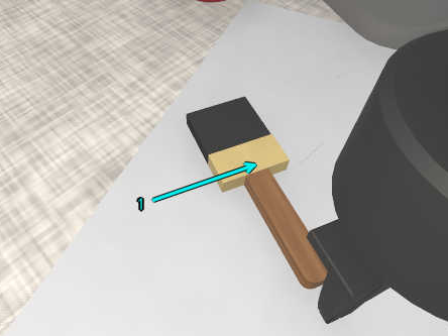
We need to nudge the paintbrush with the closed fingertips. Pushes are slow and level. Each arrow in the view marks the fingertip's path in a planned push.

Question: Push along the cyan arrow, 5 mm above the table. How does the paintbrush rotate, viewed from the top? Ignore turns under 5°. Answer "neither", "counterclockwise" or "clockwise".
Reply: neither
